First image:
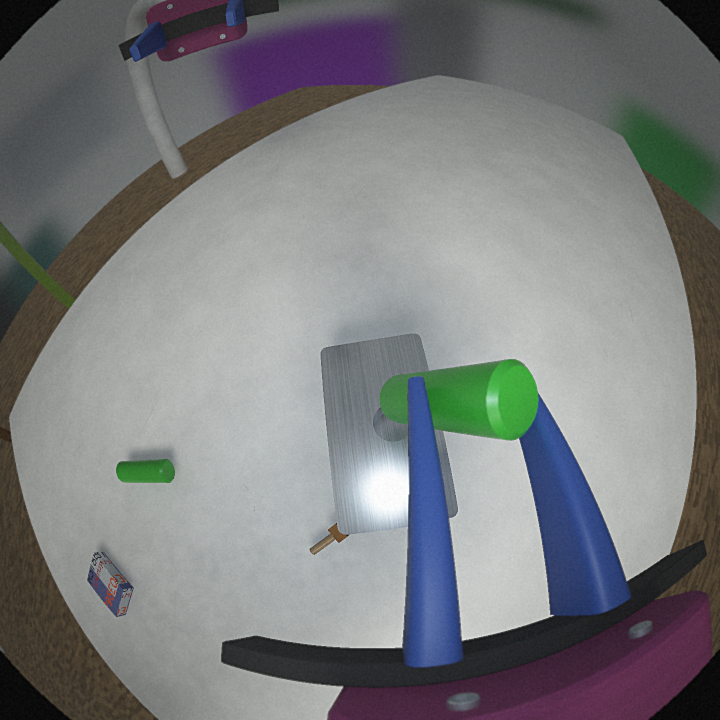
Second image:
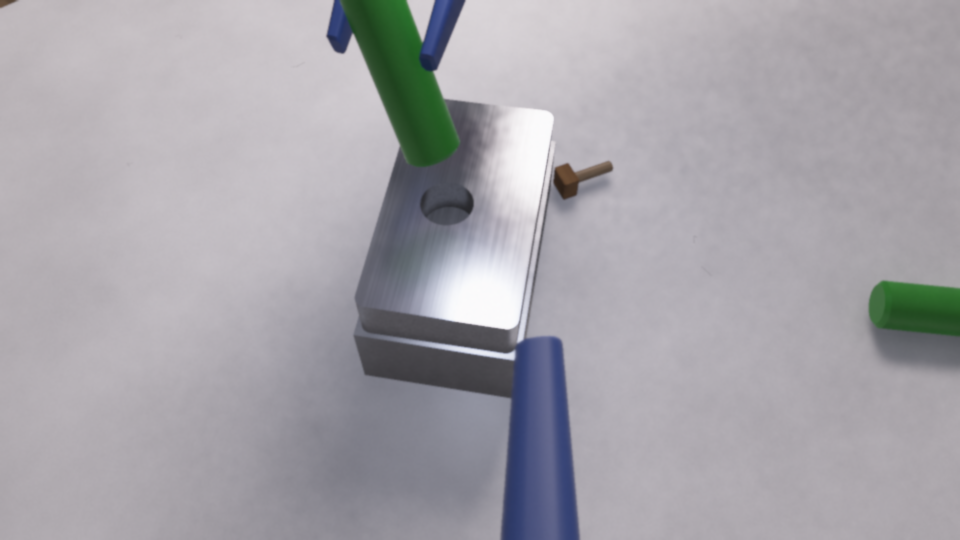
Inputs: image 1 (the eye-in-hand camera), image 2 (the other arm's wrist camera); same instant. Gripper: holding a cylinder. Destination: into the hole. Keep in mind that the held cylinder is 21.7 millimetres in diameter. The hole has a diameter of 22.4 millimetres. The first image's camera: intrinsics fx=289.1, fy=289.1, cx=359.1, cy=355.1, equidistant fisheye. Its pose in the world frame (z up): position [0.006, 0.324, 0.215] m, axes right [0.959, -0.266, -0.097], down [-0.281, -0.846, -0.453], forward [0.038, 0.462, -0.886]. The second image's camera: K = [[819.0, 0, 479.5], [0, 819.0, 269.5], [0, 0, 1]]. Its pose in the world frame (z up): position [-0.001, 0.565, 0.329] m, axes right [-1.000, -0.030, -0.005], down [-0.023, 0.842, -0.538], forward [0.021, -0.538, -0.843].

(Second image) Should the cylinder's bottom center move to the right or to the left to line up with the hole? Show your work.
Bottom at (434, 155), hole at (447, 203)
Gap along the axis ≈ 32.3 mm
Pushed straight in, it lands at (438, 207)
Its miss has a component of 8.5 px to the left
Scale that way ≈ 2.43 px/mm
Offset = 8.5 / 2.43 = 3.5 mm
Answer: right
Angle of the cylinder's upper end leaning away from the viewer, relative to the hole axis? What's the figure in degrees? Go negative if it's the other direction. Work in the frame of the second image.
28
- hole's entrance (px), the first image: (393, 421)
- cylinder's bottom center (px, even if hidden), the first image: (399, 398)
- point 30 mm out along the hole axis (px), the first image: (393, 406)
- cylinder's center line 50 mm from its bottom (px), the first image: (476, 399)
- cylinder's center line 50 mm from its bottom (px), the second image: (384, 29)
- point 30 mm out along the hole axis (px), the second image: (444, 155)
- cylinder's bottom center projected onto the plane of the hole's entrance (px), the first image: (397, 416)
